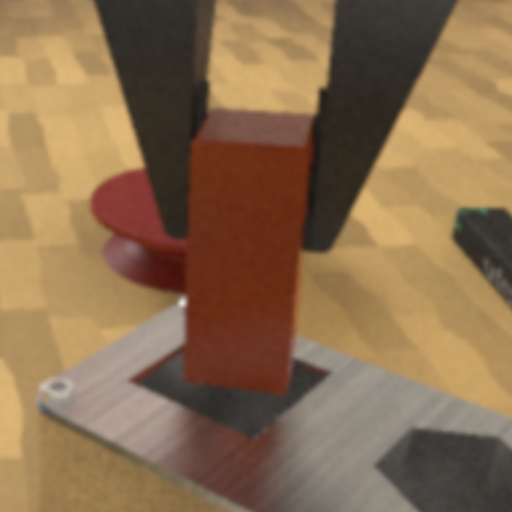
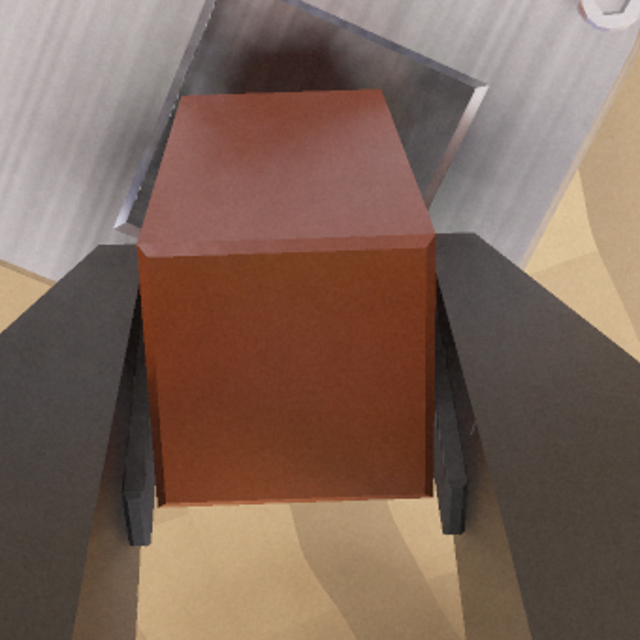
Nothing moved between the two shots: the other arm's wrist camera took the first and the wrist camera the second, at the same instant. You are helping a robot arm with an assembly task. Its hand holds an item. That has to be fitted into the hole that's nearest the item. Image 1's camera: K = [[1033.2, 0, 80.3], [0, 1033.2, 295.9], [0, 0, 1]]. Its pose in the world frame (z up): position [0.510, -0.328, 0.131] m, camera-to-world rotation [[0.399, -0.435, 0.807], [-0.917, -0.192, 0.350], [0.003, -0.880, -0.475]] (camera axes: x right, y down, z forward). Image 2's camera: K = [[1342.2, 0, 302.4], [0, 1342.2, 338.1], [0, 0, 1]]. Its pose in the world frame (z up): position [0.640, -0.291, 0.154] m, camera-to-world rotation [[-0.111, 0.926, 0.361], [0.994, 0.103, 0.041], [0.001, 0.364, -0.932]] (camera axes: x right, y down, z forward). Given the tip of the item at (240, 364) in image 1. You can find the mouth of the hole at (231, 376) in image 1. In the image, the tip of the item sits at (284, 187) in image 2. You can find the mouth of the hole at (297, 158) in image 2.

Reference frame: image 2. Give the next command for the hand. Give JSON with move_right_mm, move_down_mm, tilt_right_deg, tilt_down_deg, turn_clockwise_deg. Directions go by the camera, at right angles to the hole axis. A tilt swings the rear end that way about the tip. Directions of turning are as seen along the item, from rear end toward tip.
{"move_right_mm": 1.3, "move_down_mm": -2.5, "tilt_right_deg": -1, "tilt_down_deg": -1, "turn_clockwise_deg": 25}
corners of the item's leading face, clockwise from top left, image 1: (202, 336), (291, 347), (282, 395), (186, 382)
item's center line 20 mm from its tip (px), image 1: (246, 269)
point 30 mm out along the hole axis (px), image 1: (243, 231)
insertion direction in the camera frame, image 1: [0.00, 0.88, 0.48]
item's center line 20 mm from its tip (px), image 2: (286, 251)
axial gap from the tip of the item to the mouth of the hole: 1.5 mm
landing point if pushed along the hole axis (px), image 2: (284, 183)
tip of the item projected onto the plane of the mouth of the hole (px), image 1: (240, 371)
